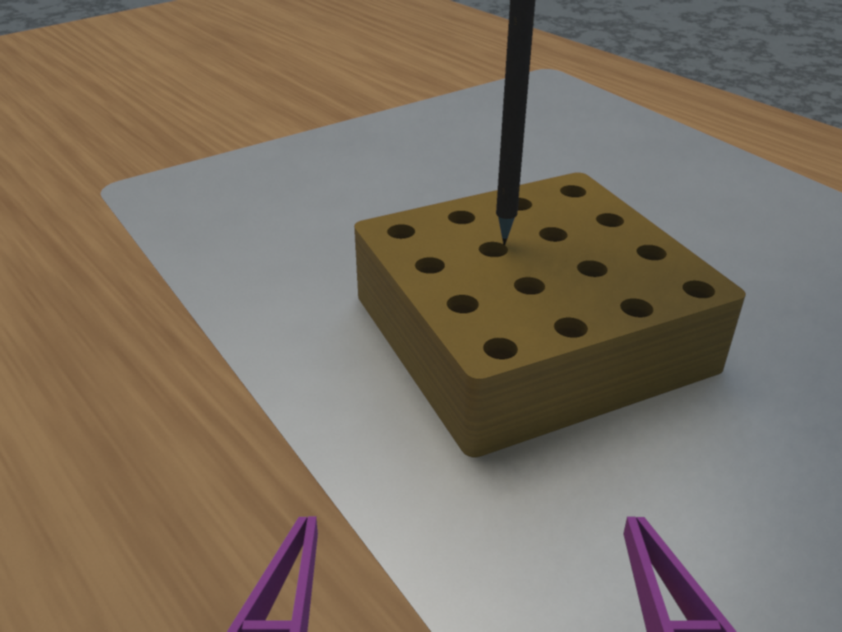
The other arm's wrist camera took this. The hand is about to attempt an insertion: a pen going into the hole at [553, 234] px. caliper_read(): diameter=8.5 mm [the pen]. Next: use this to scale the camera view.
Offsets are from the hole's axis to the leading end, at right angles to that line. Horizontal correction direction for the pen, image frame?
right
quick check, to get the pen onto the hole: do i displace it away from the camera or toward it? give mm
away from the camera, 11.4 mm
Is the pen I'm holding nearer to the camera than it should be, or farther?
It's nearer than it should be.
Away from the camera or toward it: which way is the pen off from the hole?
toward
